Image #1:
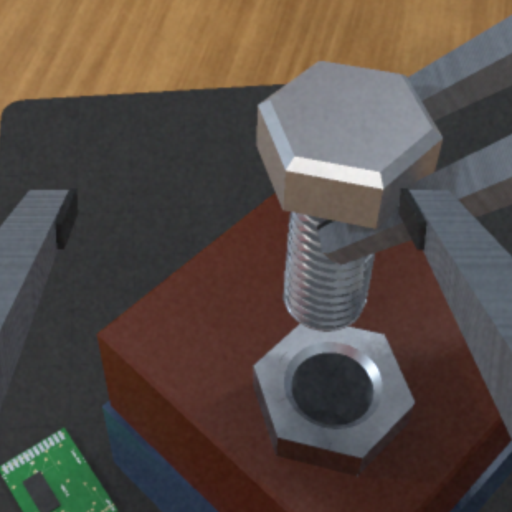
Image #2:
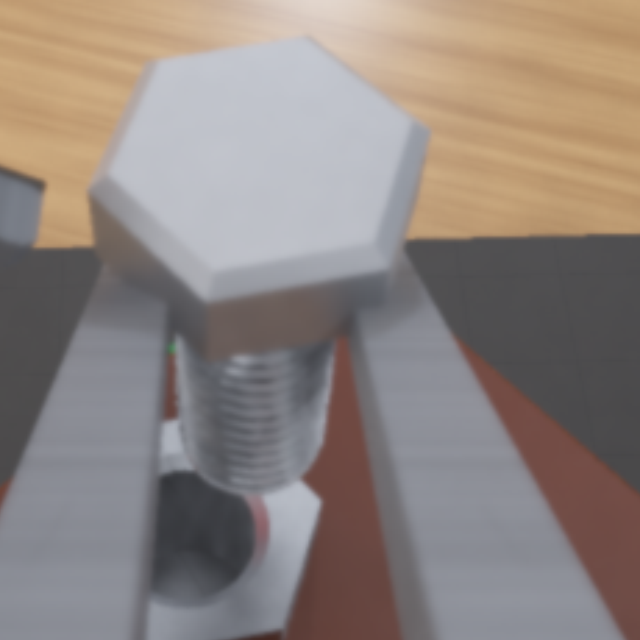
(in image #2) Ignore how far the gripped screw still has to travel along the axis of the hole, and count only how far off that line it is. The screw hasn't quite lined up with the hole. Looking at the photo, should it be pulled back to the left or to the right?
It should be pulled back to the left.

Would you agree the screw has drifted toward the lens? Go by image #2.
No

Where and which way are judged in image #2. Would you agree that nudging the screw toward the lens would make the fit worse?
No

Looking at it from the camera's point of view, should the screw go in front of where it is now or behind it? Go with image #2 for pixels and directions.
front
